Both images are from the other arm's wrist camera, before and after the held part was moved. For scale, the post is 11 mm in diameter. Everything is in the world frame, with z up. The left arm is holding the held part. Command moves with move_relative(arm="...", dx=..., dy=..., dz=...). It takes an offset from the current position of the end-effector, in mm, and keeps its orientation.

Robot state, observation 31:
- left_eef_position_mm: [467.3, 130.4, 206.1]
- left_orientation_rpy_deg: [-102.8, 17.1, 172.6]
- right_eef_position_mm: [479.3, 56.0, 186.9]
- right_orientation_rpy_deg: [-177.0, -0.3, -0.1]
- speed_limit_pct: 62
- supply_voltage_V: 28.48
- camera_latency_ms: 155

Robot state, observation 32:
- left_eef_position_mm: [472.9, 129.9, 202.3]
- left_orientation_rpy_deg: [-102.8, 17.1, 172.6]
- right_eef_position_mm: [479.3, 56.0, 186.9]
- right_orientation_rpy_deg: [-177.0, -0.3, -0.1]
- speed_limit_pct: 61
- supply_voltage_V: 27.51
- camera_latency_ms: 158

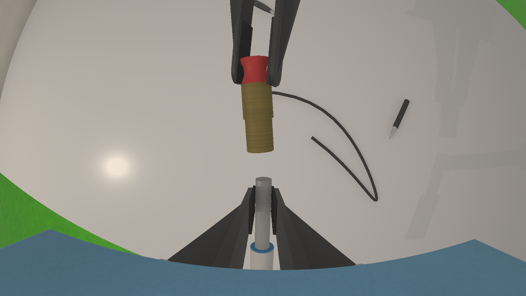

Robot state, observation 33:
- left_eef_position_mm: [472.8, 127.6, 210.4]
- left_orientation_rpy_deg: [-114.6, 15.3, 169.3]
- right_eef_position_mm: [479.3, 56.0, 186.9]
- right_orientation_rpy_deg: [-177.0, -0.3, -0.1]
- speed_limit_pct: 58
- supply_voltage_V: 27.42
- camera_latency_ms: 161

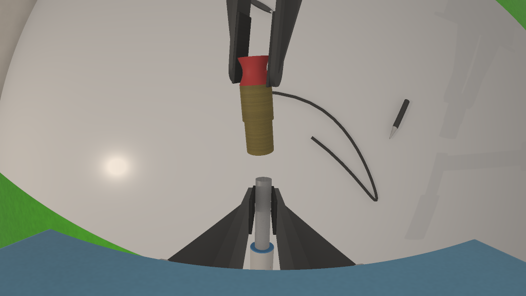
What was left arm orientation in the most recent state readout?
[-114.6, 15.3, 169.3]
